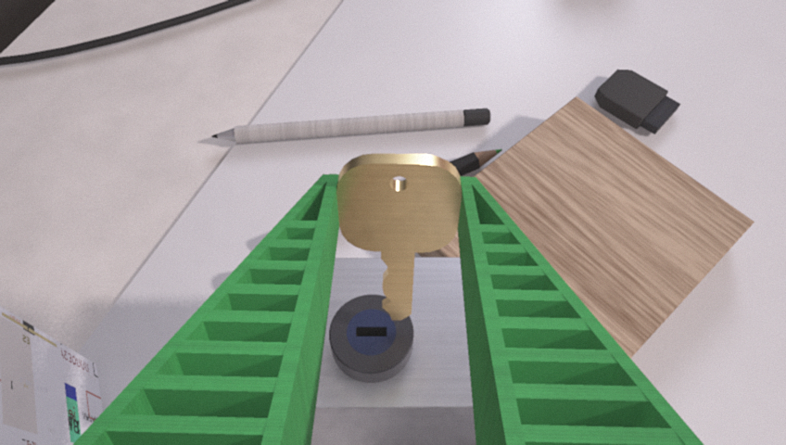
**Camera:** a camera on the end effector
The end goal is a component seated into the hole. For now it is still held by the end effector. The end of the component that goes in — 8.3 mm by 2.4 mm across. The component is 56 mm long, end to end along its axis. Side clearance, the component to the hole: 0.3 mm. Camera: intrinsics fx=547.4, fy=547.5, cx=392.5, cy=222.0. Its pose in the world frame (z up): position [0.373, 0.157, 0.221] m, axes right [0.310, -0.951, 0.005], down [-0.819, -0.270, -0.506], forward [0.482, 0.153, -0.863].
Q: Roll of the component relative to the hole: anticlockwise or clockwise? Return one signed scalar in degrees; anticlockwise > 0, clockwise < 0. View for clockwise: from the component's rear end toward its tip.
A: -1.8
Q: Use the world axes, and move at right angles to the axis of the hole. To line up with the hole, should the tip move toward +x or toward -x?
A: -x
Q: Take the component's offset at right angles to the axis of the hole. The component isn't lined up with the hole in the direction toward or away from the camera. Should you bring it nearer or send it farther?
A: Nearer
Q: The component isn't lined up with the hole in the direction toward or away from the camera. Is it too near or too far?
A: Too far
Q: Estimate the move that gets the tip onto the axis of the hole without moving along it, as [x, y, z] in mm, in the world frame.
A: [-3.7, 6.3, 0.1]
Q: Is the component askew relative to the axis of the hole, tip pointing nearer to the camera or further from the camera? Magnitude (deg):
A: 10.6° nearer
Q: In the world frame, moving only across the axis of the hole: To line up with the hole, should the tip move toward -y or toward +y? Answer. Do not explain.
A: +y
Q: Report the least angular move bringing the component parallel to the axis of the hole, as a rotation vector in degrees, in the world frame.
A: [3, -10, 0]
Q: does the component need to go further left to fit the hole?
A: yes
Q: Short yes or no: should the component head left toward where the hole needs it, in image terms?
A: Yes
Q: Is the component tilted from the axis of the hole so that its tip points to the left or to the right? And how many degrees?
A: 0.6° left
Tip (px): (396, 316)
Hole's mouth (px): (371, 331)
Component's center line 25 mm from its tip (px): (397, 257)
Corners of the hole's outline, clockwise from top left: (356, 327), (386, 326), (386, 336), (355, 336)
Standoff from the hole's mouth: 7 mm
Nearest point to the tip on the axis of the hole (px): (370, 321)
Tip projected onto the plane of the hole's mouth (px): (396, 326)
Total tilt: 10.6°
